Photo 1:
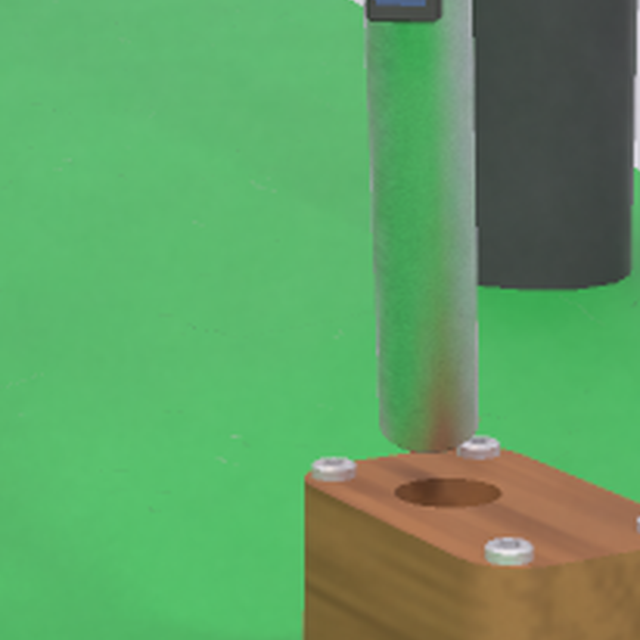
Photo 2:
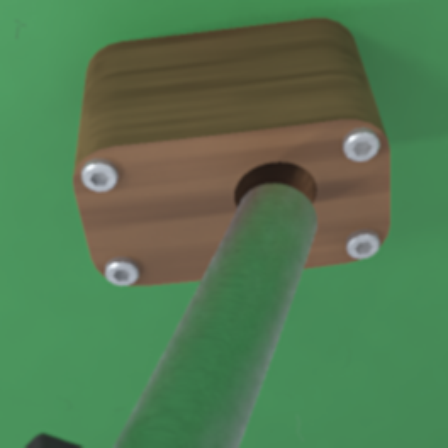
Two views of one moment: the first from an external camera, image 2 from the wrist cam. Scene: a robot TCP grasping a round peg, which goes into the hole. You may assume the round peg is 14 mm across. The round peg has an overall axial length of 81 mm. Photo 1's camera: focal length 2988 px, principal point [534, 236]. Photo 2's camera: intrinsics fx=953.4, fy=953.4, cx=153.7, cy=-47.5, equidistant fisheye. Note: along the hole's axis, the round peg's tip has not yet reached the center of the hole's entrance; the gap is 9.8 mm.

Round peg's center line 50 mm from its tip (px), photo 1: [421, 117]
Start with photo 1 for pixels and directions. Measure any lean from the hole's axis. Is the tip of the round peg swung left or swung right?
It's swung right.
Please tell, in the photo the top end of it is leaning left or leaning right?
left
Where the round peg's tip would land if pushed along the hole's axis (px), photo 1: [428, 496]
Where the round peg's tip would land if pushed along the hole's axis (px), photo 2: [273, 180]
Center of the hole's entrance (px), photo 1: [448, 492]
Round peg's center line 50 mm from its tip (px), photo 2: [197, 404]
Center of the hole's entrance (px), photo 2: [275, 194]
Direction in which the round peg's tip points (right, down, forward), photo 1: [0.00, 0.85, 0.52]
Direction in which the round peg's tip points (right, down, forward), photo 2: [0.32, -0.26, 0.91]
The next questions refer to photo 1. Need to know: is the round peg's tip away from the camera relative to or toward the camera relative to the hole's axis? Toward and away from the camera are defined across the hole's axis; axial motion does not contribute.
Toward
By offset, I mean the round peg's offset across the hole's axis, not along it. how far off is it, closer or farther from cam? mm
closer, 1.9 mm
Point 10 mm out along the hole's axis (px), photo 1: [449, 424]
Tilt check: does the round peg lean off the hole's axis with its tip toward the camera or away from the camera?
Away
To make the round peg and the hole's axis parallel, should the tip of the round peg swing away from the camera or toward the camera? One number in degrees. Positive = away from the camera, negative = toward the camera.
-20.7
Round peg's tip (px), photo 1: [429, 429]
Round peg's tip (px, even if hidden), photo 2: [278, 216]
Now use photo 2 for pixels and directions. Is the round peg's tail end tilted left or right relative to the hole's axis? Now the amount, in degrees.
Left, 16.0°
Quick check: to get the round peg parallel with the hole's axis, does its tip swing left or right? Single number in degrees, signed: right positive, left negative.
-16.0
